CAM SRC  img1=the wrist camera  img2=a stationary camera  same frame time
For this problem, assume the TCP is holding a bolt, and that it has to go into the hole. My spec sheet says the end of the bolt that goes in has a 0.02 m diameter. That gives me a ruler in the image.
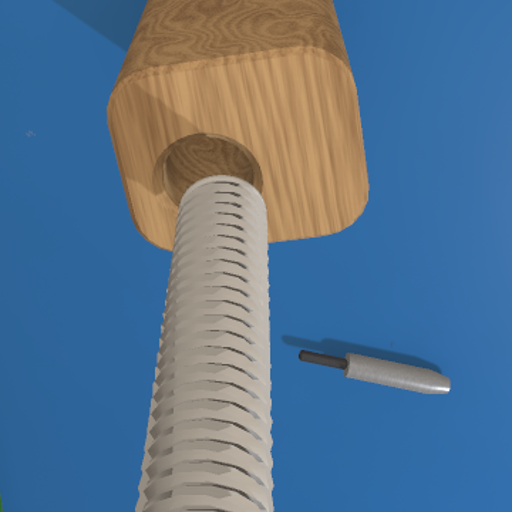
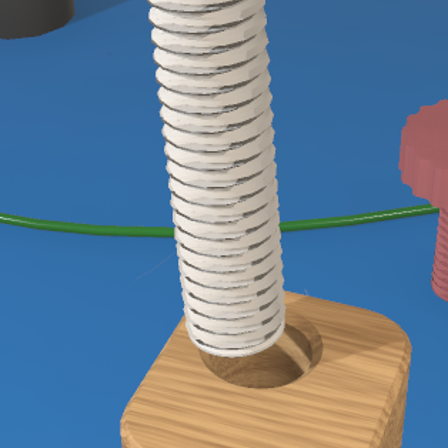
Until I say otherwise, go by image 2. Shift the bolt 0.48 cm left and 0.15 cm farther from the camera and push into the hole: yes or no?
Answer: No. That move goes the wrong way. Swing the bolt's rear end 4° right, pivoting on its tip. Move the bolt 0.48 cm right and 0.15 cm farther from the camera. Then push it straight in.
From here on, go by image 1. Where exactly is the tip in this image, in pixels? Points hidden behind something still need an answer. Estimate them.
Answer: [222, 210]
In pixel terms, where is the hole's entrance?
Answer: [207, 182]
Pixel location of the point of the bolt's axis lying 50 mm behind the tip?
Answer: [212, 388]
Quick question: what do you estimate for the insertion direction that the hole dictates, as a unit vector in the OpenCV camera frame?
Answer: [0.05, -0.37, 0.93]
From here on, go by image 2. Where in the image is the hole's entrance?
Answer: [260, 345]
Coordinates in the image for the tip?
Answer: [236, 327]
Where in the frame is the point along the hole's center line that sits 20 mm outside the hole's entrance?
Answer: [260, 266]
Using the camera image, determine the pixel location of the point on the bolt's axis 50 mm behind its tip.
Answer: [215, 102]
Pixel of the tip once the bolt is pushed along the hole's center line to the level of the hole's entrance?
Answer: [236, 350]
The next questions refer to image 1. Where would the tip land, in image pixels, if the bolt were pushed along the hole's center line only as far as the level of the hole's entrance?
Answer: [223, 196]
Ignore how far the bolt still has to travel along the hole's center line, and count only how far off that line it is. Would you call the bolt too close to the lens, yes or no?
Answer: No
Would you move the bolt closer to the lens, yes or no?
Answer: Yes
